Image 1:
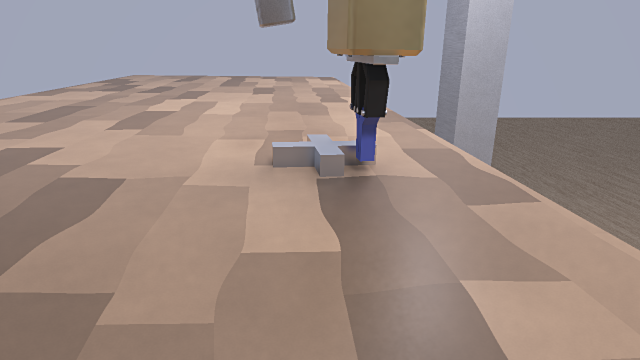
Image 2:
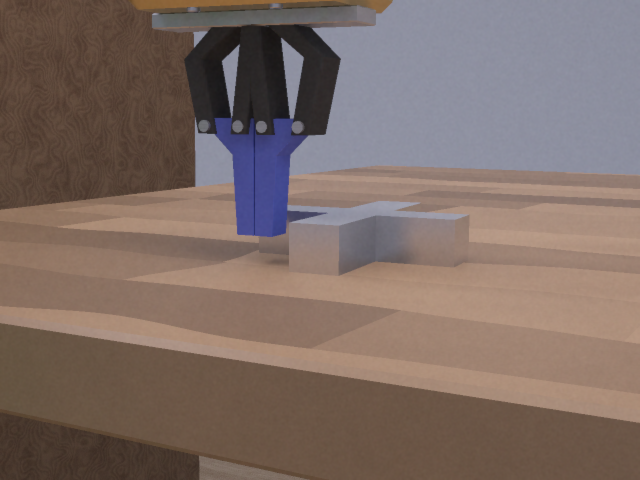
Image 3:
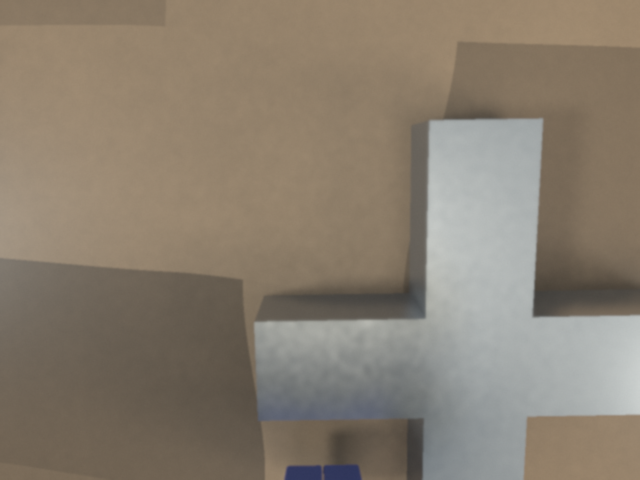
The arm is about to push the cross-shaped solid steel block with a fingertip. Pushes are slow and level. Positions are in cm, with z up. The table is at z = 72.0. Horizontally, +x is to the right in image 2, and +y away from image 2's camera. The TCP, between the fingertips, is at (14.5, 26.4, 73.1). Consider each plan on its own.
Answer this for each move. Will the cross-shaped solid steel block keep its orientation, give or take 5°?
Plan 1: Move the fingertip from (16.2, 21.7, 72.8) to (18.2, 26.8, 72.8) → Yes.
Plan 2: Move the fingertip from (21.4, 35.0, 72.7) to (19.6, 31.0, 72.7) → Yes.
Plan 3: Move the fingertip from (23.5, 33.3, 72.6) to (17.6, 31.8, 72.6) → No.
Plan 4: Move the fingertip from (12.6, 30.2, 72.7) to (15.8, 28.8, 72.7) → Yes.
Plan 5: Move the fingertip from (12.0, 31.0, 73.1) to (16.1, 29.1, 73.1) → Yes.
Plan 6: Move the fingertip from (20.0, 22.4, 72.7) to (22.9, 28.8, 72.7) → No.
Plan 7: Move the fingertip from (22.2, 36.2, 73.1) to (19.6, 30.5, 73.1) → Yes.
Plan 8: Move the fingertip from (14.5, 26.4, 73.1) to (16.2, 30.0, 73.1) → No.
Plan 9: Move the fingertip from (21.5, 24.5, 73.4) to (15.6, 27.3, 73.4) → No.
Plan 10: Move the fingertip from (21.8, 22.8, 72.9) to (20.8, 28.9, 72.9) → No.
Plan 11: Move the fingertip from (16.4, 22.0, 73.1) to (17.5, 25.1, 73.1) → Yes.
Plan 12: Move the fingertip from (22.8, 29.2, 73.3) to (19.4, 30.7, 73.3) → No.
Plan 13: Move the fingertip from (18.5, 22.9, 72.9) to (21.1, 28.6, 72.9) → No.
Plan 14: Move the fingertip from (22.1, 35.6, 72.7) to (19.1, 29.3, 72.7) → Yes.
